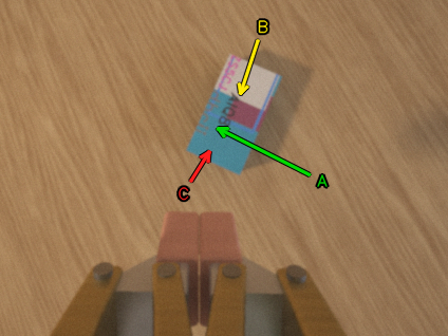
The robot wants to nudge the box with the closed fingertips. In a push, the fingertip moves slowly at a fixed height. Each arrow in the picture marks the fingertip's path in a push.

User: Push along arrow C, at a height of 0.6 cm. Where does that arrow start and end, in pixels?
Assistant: From [191, 180] to [209, 152]

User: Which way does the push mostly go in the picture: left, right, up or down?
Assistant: up

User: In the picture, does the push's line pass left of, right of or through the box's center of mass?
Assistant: Through it

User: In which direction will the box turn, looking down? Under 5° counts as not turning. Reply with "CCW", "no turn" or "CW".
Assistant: no turn
